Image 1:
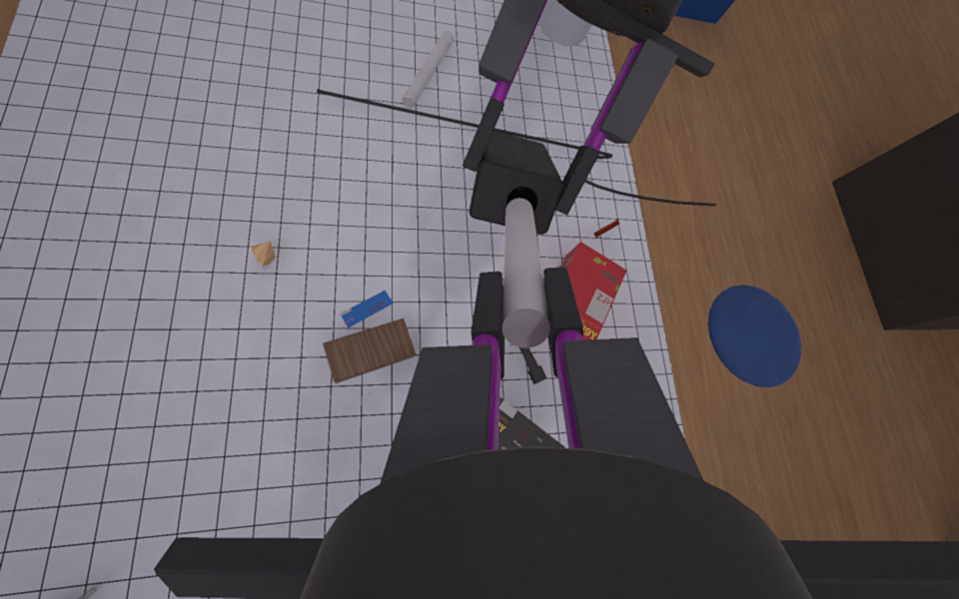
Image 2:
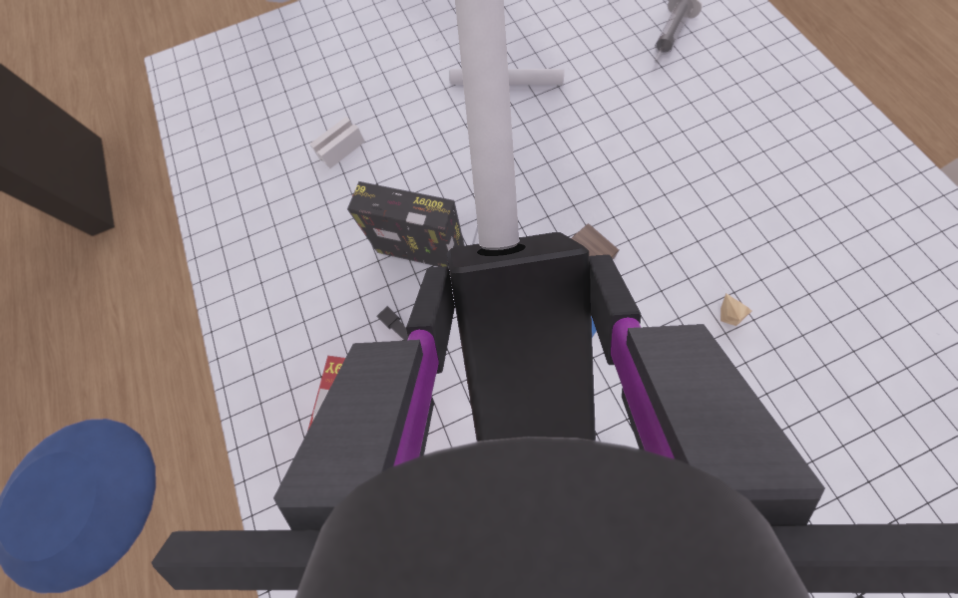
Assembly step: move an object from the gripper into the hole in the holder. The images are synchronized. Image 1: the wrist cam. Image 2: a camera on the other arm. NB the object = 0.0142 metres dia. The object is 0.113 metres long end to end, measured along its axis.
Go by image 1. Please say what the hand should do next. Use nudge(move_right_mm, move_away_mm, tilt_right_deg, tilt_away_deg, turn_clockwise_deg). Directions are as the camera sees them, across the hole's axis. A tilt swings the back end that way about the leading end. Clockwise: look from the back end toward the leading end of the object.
nudge(2.2, -4.4, 1, 1, 0)
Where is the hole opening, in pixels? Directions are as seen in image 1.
[522, 202]
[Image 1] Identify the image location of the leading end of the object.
[519, 210]
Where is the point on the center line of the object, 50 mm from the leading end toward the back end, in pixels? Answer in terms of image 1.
[521, 247]
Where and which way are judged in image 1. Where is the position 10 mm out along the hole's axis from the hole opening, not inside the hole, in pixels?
[523, 208]
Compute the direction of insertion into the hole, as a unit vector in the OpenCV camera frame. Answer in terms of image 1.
[0.04, -0.51, 0.86]
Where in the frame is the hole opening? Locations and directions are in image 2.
[501, 249]
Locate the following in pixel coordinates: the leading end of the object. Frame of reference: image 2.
[499, 245]
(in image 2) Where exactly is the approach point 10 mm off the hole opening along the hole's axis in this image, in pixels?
[498, 220]
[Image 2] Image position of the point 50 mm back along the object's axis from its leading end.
[486, 89]
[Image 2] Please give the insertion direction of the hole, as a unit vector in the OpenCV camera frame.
[0.13, 0.93, 0.35]
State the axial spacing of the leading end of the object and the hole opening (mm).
0.3 mm
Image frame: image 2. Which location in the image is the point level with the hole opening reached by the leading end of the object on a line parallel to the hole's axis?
[499, 246]
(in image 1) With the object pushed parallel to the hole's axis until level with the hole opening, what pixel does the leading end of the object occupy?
[519, 210]
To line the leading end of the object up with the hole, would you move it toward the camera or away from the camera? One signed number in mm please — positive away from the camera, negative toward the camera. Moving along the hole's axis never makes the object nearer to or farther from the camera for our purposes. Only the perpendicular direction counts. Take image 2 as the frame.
-4.9
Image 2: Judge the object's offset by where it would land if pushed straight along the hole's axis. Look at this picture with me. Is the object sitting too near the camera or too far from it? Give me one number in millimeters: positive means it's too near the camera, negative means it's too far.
-4.9 mm
